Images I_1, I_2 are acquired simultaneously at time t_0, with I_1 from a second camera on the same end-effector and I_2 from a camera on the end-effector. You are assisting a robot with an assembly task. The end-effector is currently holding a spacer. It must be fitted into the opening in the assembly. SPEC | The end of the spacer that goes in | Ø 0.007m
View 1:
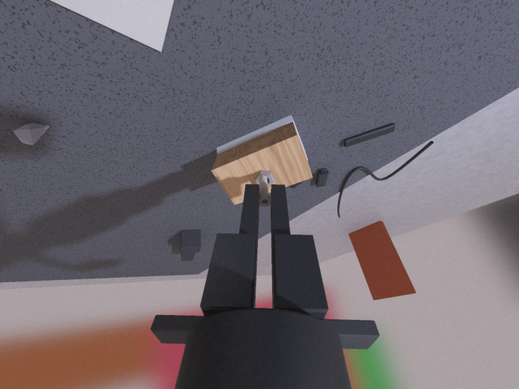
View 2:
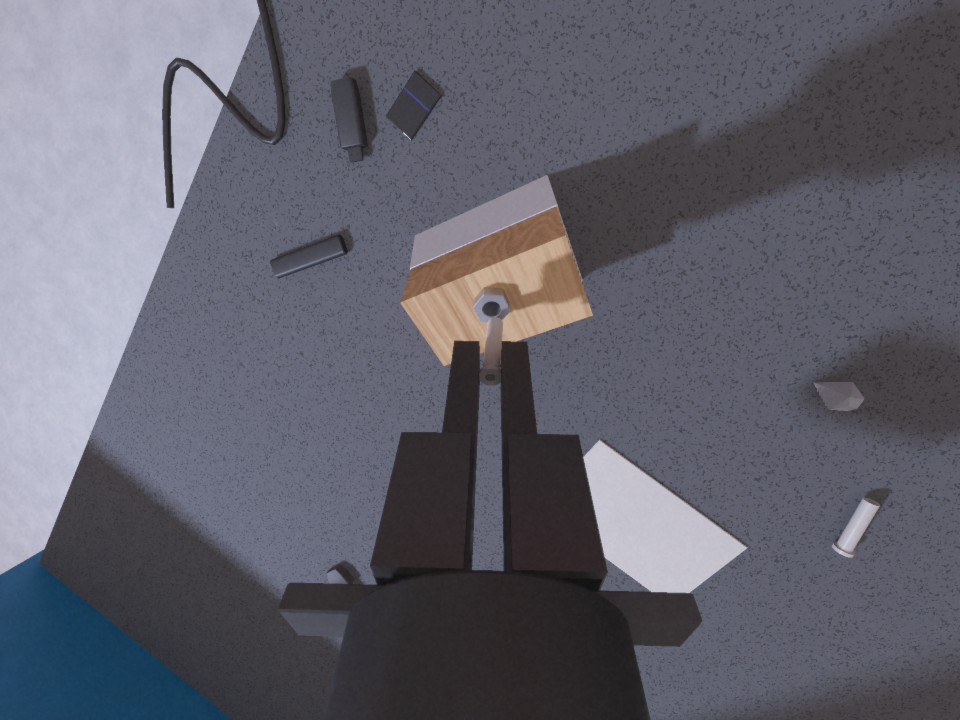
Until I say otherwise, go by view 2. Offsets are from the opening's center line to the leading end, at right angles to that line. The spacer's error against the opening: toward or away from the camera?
Away
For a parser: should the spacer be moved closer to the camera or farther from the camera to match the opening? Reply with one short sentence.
It should be moved closer to the camera.
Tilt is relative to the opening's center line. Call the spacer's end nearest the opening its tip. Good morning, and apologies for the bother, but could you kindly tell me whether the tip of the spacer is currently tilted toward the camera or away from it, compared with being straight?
Toward
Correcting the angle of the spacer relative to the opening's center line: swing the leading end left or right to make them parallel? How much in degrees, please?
3° left
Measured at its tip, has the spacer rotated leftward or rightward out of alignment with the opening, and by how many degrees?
Rightward, 3°
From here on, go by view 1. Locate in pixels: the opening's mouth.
(264, 181)
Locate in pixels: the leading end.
(262, 178)
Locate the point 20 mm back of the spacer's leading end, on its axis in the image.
(263, 191)
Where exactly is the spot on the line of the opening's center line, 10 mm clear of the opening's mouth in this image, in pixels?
(264, 188)
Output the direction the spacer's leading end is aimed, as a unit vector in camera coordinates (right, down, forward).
[-0.03, -0.55, 0.84]
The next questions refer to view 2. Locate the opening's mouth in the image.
(491, 309)
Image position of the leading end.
(495, 323)
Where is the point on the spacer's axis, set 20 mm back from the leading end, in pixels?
(492, 354)
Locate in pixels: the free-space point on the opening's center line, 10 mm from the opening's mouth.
(491, 322)
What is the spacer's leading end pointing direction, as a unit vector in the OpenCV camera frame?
[0.09, -0.69, 0.72]
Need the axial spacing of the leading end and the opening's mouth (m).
0.0036
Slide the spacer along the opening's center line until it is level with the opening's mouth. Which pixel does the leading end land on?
(495, 318)
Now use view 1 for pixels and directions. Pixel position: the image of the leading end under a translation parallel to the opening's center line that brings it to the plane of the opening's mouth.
(262, 176)
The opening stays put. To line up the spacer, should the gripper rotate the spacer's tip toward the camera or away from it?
Rotate the tip 3° toward the camera.
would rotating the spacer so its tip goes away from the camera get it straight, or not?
no
